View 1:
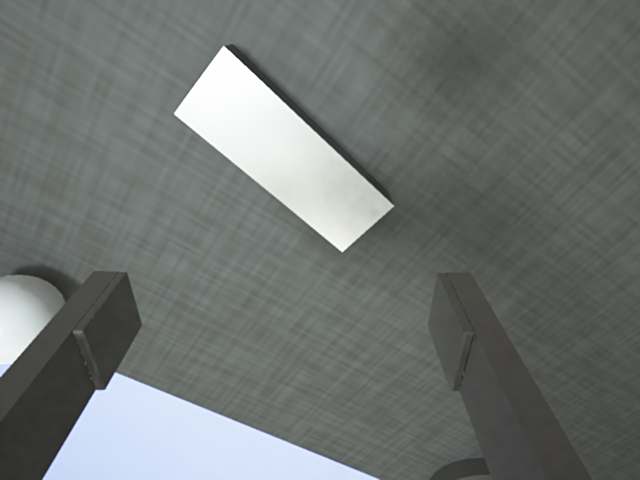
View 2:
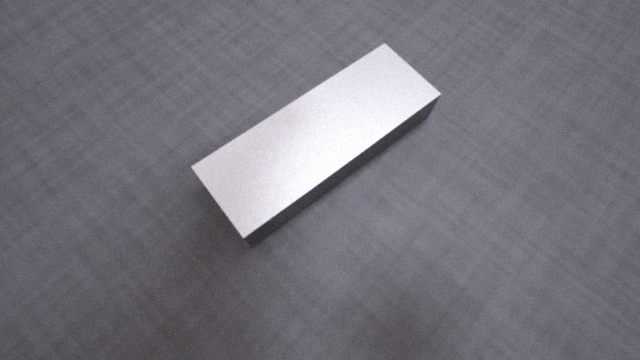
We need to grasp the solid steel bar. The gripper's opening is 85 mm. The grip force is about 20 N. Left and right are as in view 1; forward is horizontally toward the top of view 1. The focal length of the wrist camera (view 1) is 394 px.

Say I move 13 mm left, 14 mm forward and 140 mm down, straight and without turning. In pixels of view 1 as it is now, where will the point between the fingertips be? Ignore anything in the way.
(278, 128)

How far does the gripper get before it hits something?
About 126 mm
